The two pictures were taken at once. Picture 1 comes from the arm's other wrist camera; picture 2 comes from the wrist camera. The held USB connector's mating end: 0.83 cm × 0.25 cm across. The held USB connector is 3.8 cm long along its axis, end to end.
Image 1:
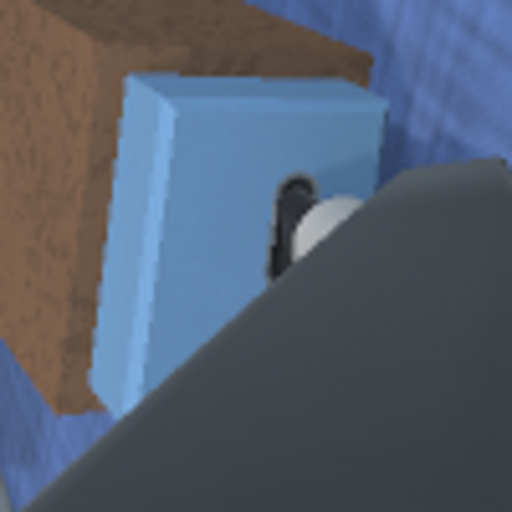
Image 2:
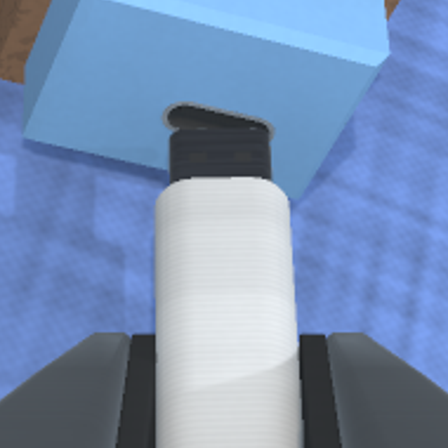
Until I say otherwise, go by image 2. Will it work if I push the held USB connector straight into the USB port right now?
No. Roll the held USB connector 20.8° clockwise, as seen from its back end. Then guide it straight in.
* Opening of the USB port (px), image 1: [291, 232]
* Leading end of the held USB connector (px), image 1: [298, 236]
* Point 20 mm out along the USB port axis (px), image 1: [414, 318]
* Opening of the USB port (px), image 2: [218, 125]
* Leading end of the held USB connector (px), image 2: [219, 136]
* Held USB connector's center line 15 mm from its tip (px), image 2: [224, 282]
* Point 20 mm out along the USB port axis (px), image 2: [225, 320]
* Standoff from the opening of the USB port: 1.3 mm
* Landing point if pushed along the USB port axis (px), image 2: [218, 125]
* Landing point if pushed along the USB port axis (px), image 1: [291, 232]
